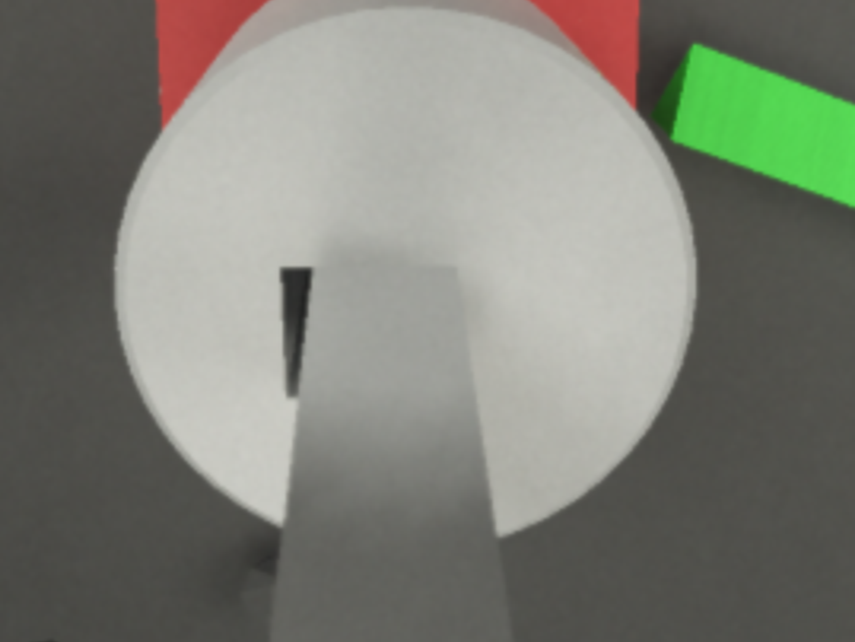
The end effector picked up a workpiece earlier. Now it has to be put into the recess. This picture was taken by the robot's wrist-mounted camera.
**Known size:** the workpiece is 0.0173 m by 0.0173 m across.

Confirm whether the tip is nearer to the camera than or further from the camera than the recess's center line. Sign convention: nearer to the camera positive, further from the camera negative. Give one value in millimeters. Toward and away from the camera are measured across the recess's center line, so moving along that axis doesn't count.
+2

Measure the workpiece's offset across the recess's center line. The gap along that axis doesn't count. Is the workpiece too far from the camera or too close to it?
Too close to the camera, by 2 mm.

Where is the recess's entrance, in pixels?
(354, 334)

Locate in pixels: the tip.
(385, 329)

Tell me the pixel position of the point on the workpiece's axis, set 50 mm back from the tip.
(389, 568)

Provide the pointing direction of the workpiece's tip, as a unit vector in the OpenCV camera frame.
[-0.02, -0.32, 0.95]

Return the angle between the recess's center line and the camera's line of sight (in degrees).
22°

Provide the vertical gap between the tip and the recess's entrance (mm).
3 mm

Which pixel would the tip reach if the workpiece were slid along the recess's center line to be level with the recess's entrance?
(385, 320)
